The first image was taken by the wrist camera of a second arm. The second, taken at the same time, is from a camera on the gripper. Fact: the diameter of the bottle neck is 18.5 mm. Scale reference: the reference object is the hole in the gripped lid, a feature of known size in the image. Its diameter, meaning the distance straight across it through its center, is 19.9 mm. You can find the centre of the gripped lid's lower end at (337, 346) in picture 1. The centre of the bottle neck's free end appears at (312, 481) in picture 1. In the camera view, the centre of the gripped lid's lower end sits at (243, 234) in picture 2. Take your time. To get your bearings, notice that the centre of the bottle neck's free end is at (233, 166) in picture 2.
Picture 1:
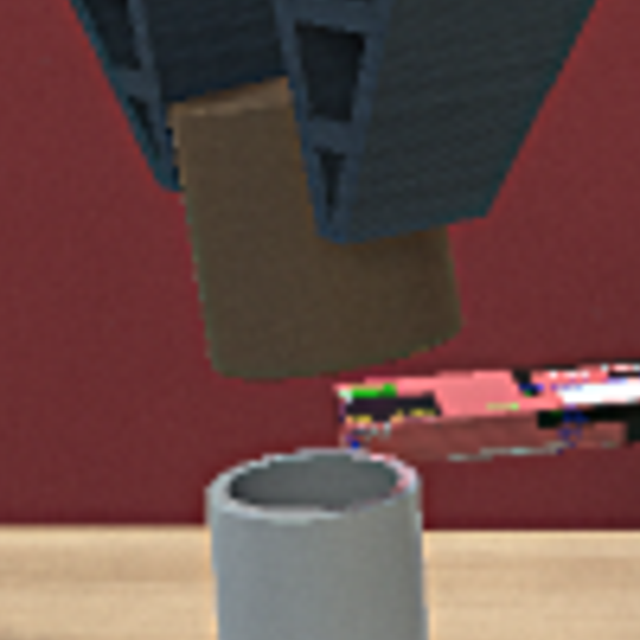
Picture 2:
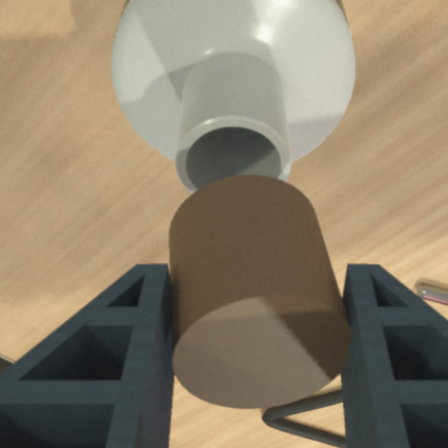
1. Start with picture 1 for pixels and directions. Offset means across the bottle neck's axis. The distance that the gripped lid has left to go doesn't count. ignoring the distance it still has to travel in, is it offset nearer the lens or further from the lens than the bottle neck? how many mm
further from the lens, 3.7 mm
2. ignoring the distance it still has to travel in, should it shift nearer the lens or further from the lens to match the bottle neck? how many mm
nearer the lens, 3.7 mm
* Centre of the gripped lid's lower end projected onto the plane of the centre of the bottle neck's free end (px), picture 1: (346, 466)
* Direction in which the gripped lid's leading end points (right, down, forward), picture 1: [0.16, 0.99, -0.01]
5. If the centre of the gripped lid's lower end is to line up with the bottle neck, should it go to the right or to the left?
Left
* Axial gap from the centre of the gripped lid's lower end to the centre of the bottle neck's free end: 10.7 mm
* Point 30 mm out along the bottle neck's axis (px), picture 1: (288, 141)
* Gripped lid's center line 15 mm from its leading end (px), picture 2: (256, 308)
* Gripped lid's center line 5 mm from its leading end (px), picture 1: (328, 290)
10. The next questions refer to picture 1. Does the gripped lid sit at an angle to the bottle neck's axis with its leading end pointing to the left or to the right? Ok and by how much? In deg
5.4° right
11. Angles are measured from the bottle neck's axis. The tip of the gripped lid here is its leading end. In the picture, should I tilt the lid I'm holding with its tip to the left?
Yes
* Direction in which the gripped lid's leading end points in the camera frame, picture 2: [-0.13, -0.67, 0.73]
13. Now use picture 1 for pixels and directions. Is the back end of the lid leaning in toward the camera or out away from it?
away
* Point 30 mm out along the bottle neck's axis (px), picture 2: (232, 317)
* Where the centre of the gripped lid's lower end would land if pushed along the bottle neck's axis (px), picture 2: (243, 188)
